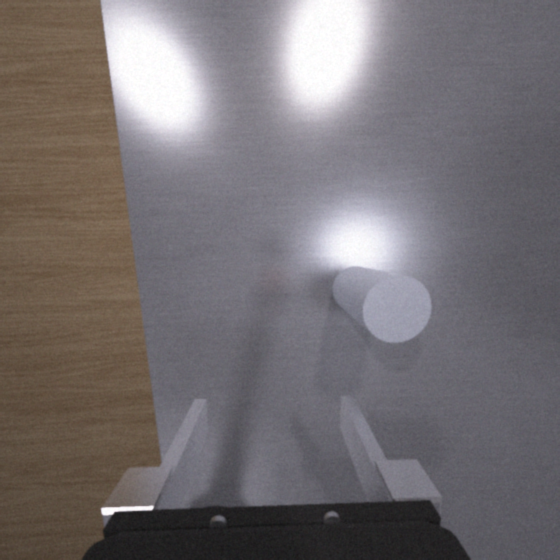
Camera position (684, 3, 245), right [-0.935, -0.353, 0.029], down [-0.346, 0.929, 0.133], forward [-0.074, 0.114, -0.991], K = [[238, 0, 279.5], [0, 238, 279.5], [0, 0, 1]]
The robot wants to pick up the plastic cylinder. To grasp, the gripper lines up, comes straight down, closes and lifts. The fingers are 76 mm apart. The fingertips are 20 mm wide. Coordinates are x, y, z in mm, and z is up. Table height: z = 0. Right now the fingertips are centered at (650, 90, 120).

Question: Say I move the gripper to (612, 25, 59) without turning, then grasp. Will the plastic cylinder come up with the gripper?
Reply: No

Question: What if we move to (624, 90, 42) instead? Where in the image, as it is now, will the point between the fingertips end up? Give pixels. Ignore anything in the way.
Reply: (301, 362)

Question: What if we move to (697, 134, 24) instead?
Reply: (214, 369)

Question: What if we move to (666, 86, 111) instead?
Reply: (252, 388)

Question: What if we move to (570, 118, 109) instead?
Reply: (374, 475)
